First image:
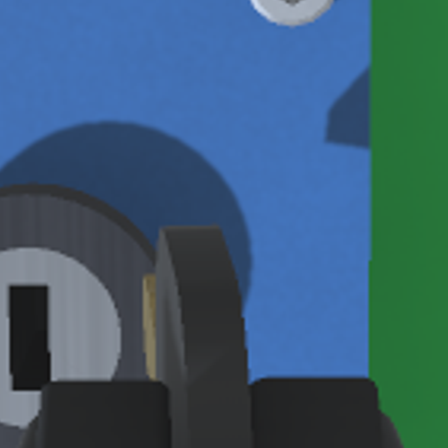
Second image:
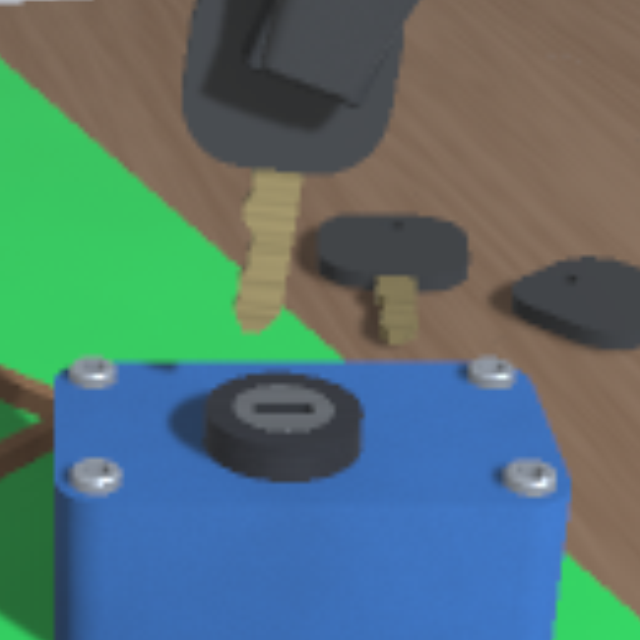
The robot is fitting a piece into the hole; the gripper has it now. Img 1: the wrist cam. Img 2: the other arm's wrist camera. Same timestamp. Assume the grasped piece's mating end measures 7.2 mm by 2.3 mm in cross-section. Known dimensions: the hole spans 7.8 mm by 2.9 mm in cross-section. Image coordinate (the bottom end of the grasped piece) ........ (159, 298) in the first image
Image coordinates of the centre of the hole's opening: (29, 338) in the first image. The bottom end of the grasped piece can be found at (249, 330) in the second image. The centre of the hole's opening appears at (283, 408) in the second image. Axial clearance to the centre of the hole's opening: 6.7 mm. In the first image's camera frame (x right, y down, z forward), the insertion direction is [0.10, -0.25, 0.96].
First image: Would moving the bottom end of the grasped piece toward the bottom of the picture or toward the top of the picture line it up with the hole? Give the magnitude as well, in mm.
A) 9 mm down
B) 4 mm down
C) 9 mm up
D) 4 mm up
B
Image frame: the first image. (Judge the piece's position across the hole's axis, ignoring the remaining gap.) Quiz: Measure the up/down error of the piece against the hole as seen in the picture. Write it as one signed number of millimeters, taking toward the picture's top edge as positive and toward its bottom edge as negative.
+4 mm
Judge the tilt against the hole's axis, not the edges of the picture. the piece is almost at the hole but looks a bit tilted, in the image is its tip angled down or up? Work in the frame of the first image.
its tip is angled up.
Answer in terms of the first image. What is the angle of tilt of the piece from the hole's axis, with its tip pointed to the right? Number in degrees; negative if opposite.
-6
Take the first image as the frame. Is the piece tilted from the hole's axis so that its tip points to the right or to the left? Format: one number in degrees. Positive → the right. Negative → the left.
-6
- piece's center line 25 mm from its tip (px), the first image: (186, 417)
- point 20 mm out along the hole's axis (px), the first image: (4, 397)
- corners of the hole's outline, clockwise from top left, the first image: (7, 284), (48, 284), (51, 391), (10, 391)
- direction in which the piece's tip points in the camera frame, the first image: [-0.01, -0.36, 0.93]
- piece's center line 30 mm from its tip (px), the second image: (283, 113)
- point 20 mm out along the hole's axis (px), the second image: (291, 269)
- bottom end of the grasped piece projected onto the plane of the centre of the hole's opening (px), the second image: (247, 374)
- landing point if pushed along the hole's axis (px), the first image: (162, 281)
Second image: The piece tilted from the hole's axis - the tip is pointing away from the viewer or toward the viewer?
toward
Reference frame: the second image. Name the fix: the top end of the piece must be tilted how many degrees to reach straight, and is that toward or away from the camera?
7 degrees toward the camera
